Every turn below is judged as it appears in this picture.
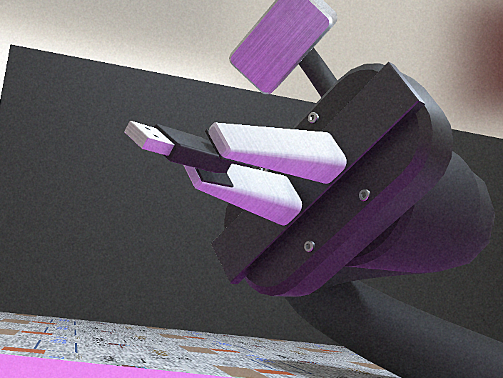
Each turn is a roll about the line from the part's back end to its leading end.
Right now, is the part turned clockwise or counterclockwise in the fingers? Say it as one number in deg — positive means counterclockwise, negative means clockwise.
18
